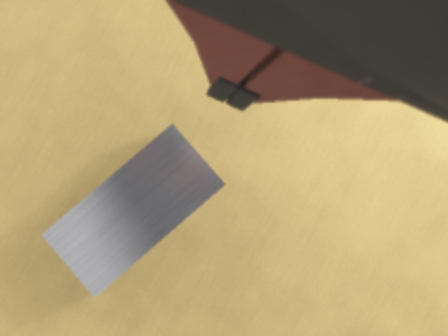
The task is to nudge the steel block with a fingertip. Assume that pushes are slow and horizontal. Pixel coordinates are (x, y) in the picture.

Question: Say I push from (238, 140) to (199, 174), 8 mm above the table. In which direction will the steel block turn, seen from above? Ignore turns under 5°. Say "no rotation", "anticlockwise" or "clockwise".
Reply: no rotation
